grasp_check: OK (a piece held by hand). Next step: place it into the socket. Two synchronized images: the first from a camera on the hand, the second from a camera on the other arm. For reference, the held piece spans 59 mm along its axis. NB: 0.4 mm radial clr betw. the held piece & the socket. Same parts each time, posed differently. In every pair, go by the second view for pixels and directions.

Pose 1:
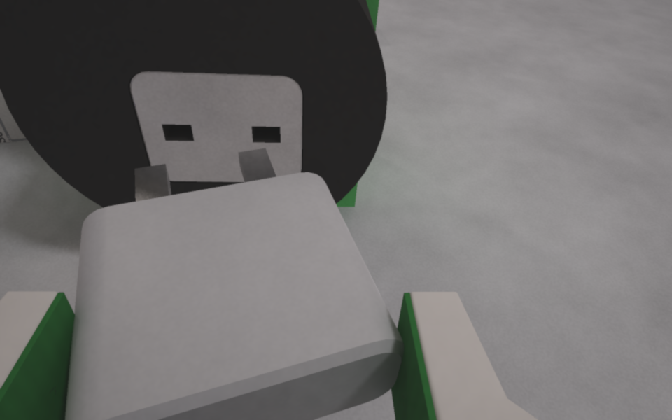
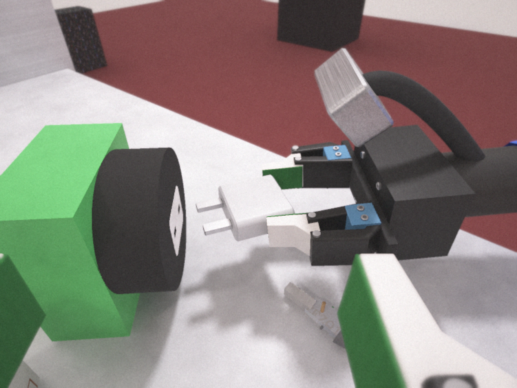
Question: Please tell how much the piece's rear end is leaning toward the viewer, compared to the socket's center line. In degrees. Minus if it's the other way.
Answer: -11.9

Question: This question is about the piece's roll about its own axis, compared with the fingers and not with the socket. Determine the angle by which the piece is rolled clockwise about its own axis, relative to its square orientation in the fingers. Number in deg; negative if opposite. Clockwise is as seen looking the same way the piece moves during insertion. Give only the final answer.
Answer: +0.2

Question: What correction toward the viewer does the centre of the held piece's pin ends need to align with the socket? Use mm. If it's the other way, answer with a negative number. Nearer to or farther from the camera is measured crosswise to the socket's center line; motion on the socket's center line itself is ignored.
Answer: -2.8

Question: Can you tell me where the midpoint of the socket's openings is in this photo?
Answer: [177, 220]

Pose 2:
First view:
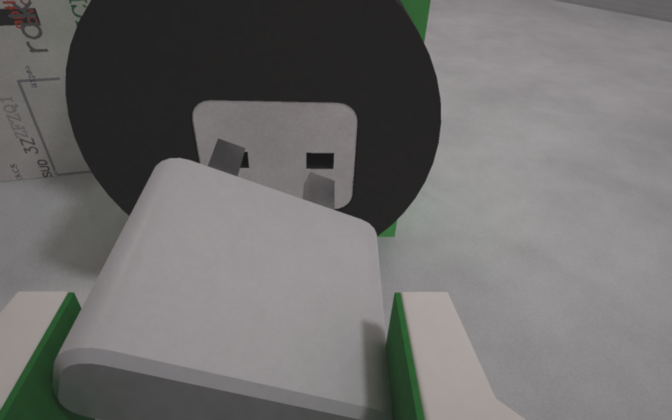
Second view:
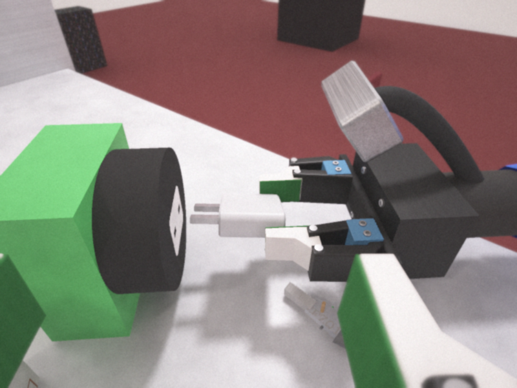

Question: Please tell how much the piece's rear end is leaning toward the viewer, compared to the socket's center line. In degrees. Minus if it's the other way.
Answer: -0.9

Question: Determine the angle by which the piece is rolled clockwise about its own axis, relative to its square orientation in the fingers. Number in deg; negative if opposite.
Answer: +22.3

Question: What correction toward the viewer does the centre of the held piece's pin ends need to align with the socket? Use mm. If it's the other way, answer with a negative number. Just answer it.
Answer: -3.0

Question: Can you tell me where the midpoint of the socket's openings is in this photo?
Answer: [177, 220]

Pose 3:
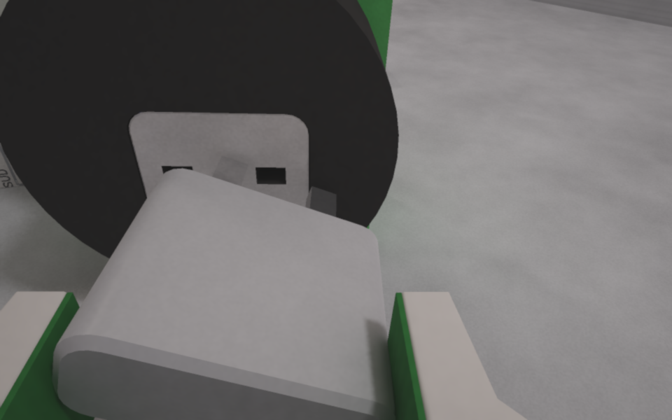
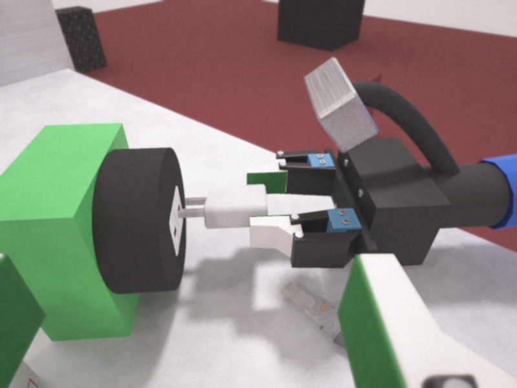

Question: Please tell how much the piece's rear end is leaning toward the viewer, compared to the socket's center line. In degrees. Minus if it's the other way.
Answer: +2.9

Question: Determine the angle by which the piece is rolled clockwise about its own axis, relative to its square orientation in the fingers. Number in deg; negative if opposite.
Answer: +19.9

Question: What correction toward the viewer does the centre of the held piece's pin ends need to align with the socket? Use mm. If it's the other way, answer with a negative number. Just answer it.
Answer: +9.7

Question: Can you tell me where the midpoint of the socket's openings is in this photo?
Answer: [177, 220]

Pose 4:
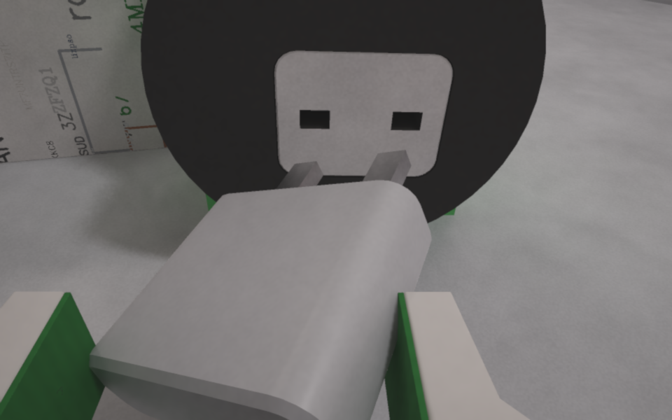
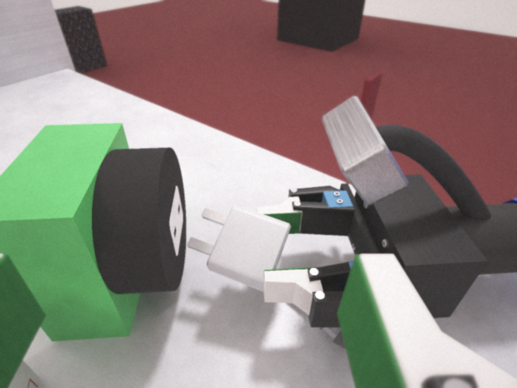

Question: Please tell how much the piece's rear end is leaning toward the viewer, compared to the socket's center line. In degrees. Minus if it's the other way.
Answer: +12.1

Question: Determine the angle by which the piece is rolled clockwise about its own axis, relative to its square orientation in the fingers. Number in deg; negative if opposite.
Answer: -26.9

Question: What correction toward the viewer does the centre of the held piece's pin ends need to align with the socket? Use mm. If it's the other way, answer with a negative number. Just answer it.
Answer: +0.7

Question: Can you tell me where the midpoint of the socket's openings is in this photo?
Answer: [177, 220]
